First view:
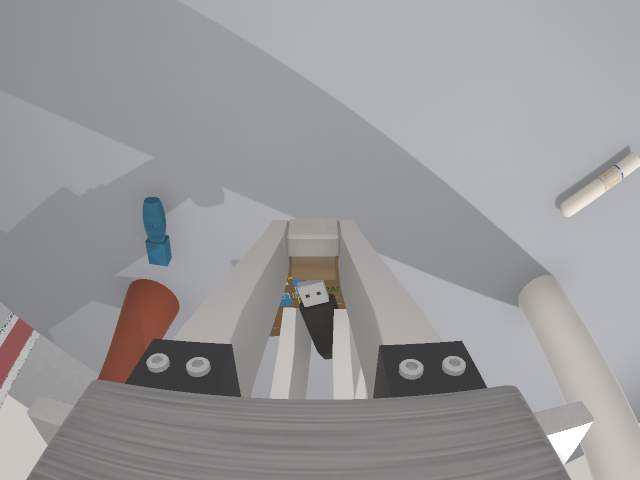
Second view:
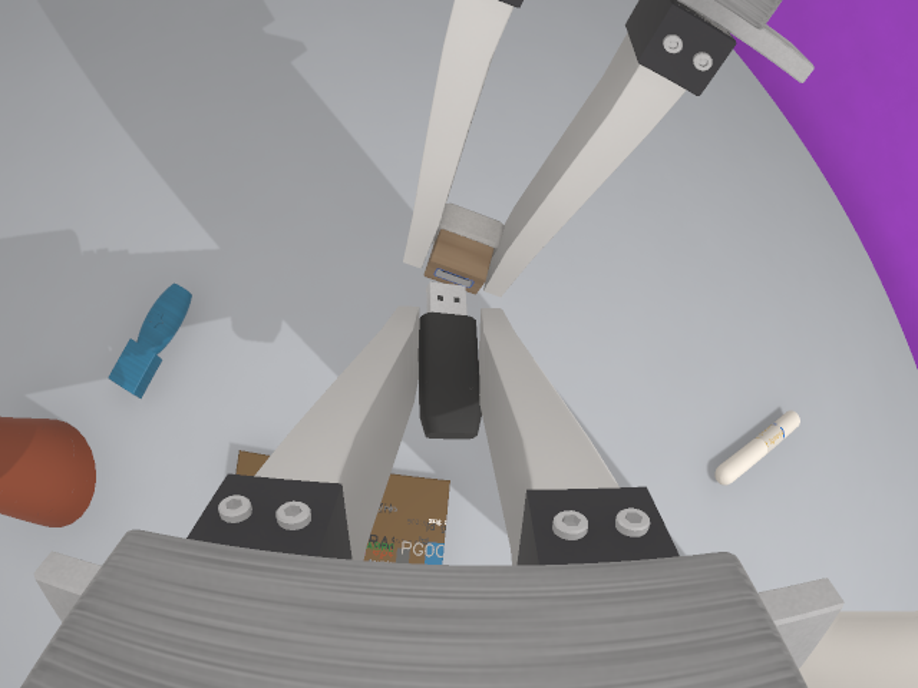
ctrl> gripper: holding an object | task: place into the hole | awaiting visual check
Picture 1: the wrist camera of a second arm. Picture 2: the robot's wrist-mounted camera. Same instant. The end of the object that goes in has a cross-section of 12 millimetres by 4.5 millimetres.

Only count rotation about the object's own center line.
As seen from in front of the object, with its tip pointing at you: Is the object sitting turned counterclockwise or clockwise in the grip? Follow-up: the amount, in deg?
18° counterclockwise
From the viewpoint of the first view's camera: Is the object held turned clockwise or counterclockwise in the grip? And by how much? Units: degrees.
18° counterclockwise
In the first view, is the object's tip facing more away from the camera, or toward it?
Toward
